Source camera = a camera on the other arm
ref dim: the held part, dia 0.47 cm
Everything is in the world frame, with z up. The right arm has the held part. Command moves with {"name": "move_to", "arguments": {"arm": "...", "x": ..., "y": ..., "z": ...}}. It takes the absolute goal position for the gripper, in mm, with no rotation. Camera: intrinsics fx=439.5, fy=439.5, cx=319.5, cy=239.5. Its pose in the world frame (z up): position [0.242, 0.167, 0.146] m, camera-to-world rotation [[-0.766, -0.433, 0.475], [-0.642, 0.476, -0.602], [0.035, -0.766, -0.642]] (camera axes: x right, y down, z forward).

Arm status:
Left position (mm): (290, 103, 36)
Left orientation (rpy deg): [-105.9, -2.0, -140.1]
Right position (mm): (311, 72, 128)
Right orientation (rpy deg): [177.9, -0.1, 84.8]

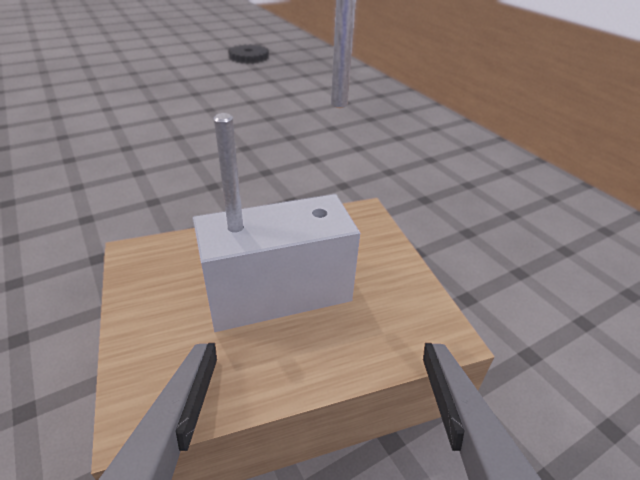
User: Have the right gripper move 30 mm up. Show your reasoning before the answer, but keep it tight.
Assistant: Now at (311, 72, 128)
Move by (0, 0, 30)
x: 311 + 0 = 311
y: 72 + 0 = 72
z: 128 + 30 = 158
=> {"name": "move_to", "arguments": {"arm": "right", "x": 311, "y": 72, "z": 158}}
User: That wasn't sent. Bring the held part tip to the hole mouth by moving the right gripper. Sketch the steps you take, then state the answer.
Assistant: Now at (311, 72, 128)
Move by (0, 6, -34)
x: 311 + 0 = 311
y: 72 + 6 = 78
z: 128 - 34 = 94
=> {"name": "move_to", "arguments": {"arm": "right", "x": 311, "y": 78, "z": 94}}
